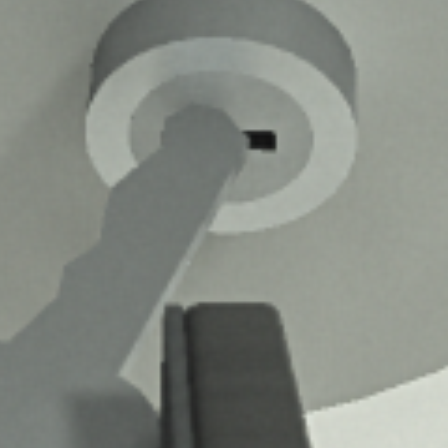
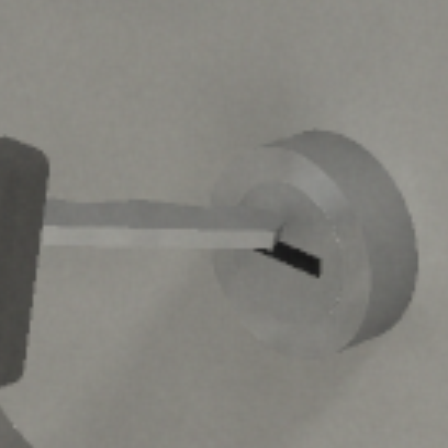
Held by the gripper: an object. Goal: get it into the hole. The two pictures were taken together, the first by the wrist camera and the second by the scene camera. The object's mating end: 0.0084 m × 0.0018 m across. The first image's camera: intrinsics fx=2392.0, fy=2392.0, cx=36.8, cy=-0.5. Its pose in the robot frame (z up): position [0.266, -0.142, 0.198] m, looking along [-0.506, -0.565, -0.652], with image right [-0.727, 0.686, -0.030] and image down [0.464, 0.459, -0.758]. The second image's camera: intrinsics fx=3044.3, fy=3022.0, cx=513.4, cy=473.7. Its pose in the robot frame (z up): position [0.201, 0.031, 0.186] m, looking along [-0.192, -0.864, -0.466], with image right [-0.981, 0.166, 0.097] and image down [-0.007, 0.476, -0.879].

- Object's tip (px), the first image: x=206, y=116
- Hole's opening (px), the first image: x=220, y=138
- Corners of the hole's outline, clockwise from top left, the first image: x=164, y=126, x=277, y=131, x=276, y=150, x=164, y=145
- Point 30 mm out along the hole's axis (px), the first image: x=204, y=443
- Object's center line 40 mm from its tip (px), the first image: x=18, y=433
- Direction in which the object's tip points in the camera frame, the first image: [0.36, -0.46, 0.81]
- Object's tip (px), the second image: x=276, y=224
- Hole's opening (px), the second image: x=287, y=254
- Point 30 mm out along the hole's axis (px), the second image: x=55, y=341
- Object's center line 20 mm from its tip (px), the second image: x=93, y=219
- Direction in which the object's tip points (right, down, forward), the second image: [0.78, -0.03, 0.63]
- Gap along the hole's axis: 1 mm
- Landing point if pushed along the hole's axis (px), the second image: x=280, y=222
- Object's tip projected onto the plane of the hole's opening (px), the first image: x=207, y=110
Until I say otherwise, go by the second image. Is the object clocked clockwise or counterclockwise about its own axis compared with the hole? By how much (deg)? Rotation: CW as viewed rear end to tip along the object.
Clockwise, 1°
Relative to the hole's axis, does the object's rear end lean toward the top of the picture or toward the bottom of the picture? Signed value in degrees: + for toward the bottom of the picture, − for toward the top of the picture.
-18
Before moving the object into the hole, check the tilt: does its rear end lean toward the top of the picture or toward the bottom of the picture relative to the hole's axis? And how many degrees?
Up, 18°
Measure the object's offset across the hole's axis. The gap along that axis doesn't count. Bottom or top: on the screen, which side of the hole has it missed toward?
top
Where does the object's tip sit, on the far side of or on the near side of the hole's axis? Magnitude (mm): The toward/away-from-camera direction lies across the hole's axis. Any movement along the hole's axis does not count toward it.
Near side, 1 mm
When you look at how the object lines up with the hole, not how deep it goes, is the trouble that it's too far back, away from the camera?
No
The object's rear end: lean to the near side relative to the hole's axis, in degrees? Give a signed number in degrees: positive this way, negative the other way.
-7
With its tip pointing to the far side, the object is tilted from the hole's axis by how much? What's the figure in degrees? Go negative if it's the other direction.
-7
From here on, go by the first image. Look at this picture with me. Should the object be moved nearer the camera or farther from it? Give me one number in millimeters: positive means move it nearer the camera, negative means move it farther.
-3 mm
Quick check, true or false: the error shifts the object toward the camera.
True
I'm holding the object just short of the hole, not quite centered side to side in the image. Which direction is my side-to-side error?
Leftward.
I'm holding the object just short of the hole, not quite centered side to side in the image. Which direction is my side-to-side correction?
Rightward.
